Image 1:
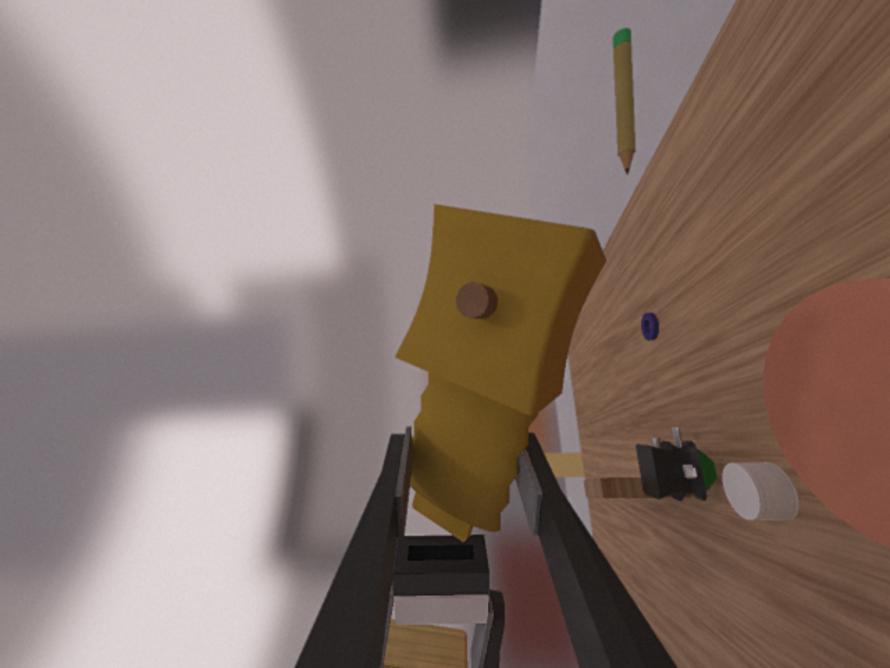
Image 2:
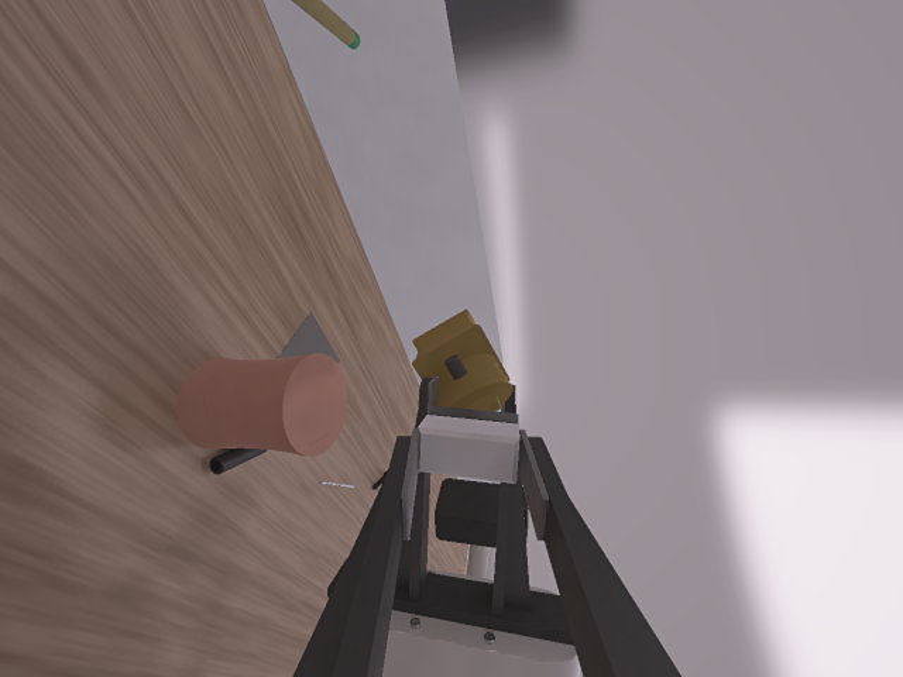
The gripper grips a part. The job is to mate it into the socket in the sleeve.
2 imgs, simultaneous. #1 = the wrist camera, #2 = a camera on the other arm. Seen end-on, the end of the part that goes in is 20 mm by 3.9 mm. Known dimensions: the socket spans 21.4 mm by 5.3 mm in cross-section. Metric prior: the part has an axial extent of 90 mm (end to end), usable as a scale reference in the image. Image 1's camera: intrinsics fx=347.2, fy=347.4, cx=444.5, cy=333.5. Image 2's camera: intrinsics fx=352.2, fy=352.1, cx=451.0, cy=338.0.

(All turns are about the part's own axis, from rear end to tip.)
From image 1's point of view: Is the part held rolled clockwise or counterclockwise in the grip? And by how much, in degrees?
clockwise, 31 degrees
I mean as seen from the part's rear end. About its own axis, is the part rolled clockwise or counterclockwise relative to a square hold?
clockwise
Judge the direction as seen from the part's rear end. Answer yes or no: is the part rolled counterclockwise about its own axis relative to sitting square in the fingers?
no
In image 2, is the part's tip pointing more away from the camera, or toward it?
toward
